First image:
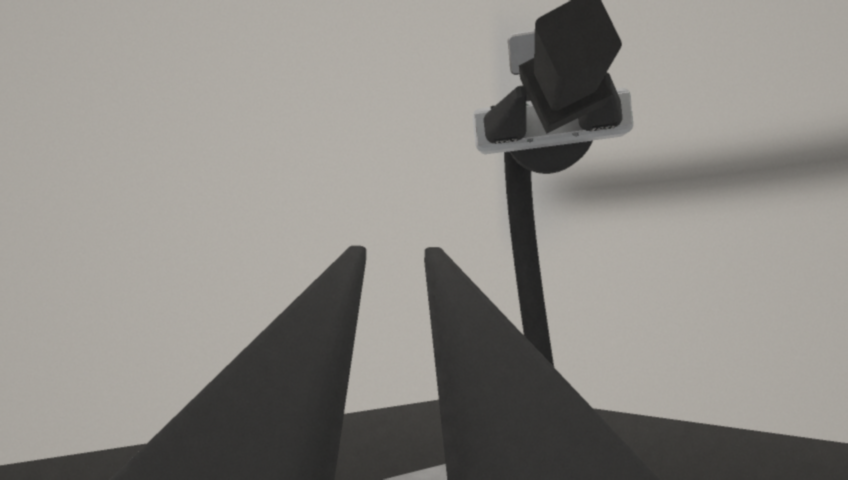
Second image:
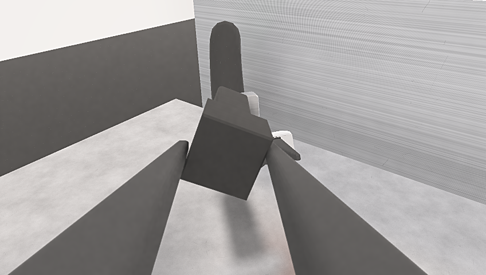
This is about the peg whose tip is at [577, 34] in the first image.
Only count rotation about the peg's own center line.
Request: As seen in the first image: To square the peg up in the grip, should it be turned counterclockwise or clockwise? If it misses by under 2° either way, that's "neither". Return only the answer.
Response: clockwise
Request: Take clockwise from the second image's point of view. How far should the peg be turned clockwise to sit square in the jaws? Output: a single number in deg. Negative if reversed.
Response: -19
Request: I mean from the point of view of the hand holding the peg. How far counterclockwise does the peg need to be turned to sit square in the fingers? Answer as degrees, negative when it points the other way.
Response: +19
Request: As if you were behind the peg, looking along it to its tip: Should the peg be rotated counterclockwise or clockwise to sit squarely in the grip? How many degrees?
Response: 19° counterclockwise
